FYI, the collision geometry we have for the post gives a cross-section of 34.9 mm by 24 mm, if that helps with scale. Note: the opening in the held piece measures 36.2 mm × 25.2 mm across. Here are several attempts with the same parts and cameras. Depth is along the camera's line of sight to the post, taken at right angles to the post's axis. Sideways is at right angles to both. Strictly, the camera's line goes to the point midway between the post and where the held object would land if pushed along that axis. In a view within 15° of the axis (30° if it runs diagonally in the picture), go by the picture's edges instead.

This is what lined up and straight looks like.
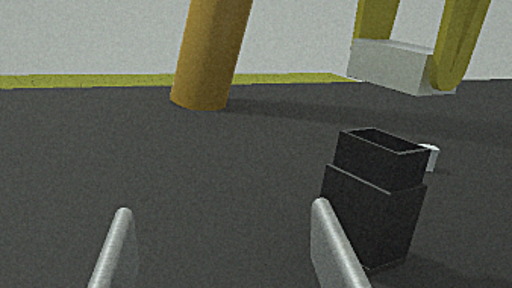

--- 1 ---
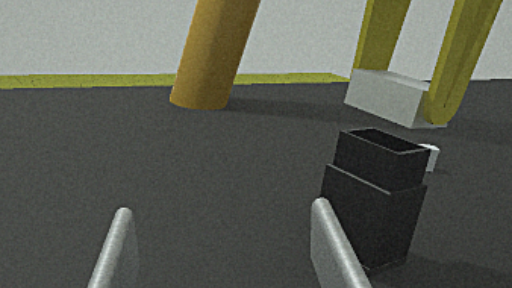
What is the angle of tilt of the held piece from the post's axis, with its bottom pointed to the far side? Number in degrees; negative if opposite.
-1.8
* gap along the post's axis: 10.8 mm

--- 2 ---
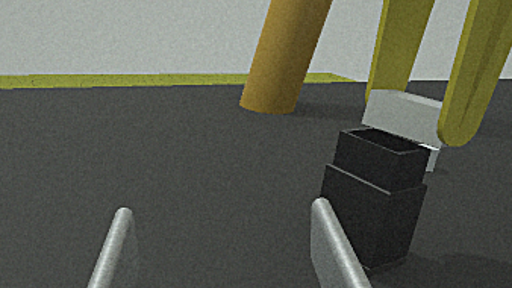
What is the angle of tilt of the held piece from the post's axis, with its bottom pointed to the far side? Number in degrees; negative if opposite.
-4.1
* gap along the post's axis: 2.2 mm

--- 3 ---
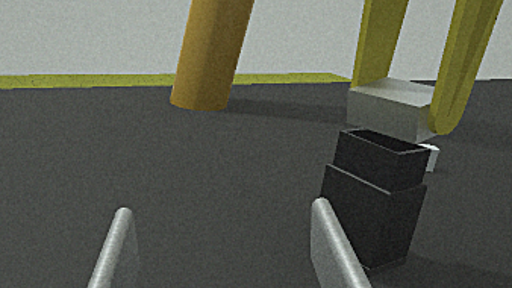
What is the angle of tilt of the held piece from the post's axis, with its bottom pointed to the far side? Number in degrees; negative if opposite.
7.5
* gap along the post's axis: 6.8 mm

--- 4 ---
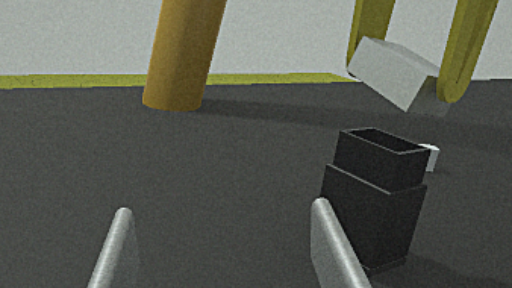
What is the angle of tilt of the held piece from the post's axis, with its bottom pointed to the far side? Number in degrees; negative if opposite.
2.7
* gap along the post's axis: 22.1 mm

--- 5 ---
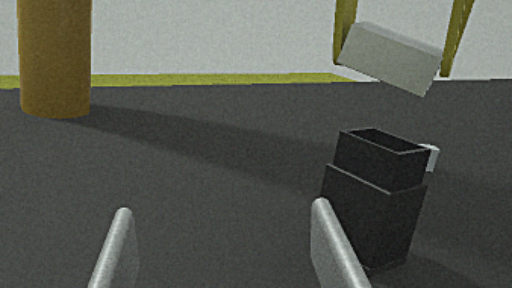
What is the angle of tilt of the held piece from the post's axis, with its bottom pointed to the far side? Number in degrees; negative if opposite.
2.8
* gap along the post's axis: 29.5 mm

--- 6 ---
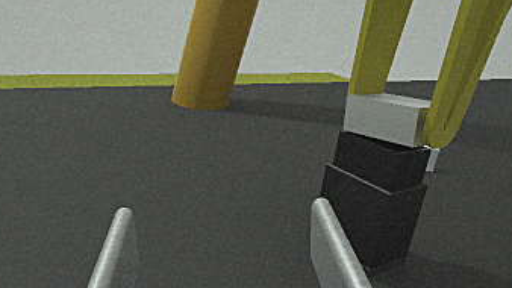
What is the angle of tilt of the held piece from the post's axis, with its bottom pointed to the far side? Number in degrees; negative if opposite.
-4.0
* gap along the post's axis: 2.3 mm

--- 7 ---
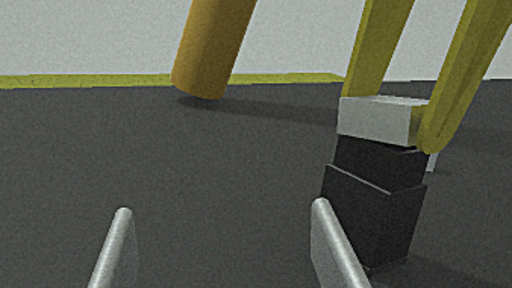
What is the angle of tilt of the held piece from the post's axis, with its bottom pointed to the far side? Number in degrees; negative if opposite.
-5.2
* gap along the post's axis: 3.4 mm
